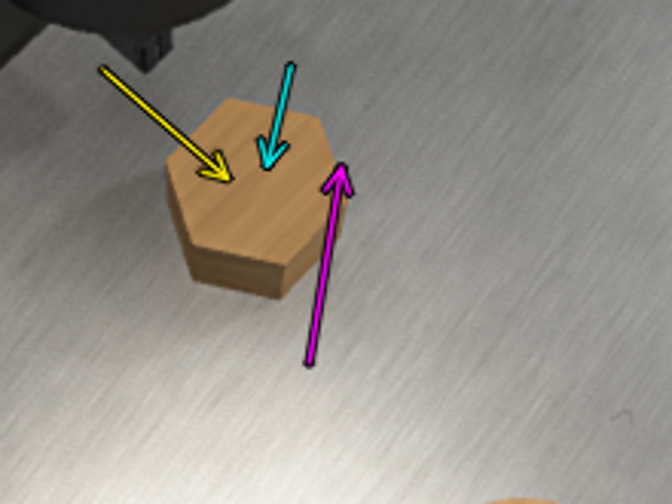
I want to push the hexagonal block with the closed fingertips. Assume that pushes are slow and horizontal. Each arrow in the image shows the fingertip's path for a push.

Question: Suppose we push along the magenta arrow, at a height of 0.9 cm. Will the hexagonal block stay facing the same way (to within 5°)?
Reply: No.
